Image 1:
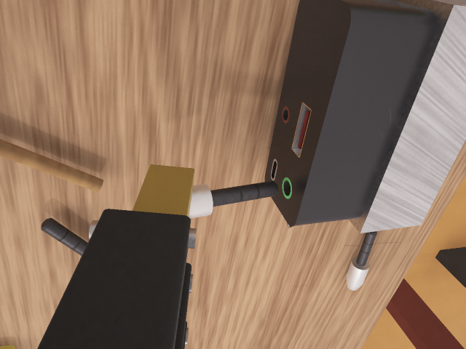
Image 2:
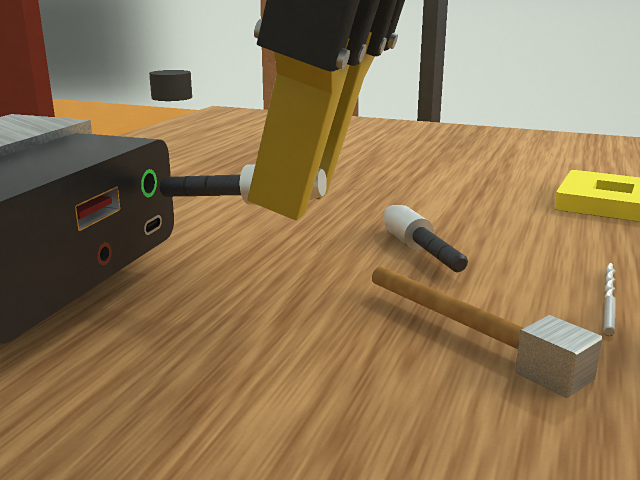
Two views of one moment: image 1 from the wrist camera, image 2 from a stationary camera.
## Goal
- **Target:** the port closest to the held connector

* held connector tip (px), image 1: (275, 188)
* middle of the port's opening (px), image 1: (287, 188)
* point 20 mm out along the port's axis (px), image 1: (241, 192)
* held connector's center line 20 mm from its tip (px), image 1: (231, 195)
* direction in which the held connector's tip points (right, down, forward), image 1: [0.91, -0.13, 0.40]
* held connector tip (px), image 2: (163, 186)
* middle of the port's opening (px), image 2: (149, 183)
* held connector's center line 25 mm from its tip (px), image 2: (233, 185)
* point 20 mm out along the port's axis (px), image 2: (205, 189)
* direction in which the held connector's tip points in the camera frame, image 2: [-0.94, -0.01, 0.34]
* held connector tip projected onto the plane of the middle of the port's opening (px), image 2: (149, 185)
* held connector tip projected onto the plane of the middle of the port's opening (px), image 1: (286, 187)
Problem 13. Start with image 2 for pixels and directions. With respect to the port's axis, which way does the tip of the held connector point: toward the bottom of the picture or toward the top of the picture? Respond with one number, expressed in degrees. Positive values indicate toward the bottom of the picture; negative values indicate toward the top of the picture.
6
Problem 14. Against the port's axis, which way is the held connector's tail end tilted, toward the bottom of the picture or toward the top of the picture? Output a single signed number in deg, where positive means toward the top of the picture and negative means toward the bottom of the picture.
6
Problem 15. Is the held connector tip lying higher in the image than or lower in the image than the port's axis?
lower
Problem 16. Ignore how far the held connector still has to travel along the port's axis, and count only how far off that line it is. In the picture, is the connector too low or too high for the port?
It's too low in the picture.
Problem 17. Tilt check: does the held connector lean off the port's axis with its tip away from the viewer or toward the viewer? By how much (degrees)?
2° away
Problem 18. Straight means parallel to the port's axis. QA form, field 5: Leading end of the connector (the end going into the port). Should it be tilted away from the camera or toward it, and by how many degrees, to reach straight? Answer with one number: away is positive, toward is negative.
-2°
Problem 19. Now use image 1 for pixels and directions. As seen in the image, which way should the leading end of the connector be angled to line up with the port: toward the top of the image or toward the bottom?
bottom
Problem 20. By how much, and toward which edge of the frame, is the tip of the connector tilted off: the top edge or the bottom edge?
4° toward the top edge
